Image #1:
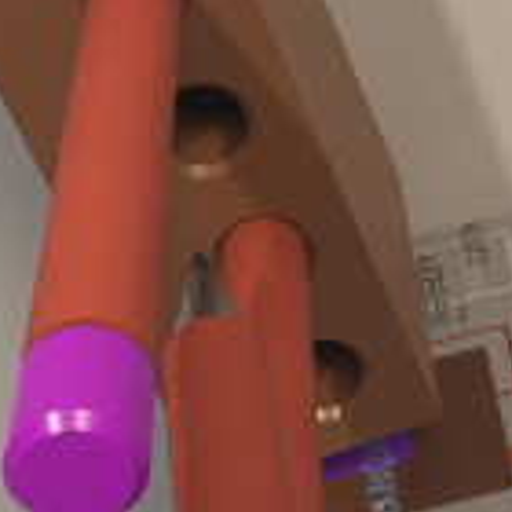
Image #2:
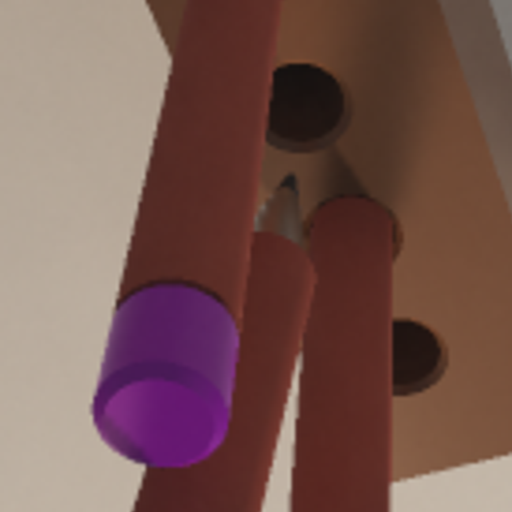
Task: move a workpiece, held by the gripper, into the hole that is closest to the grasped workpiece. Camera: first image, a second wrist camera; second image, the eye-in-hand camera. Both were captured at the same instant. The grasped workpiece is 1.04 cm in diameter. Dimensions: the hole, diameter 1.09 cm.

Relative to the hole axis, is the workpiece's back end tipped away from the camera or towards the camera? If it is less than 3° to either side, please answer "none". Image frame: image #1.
none
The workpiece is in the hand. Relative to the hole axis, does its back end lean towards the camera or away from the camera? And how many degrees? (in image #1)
Towards, 0.4°
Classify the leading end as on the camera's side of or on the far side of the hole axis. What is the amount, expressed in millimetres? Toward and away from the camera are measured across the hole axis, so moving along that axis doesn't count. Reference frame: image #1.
Far side, 3.3 mm
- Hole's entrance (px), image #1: (202, 130)
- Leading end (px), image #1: (199, 254)
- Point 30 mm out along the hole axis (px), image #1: (197, 270)
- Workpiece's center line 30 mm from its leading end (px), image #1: (223, 429)
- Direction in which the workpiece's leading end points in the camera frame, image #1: [-0.16, -0.40, 0.90]
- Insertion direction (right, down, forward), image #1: [-0.06, -0.41, 0.91]
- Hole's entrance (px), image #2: (299, 106)
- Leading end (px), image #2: (291, 177)
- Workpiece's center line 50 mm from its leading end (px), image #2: (207, 474)
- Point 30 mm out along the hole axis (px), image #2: (285, 242)
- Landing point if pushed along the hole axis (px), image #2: (300, 82)
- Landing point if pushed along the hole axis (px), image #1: (202, 154)
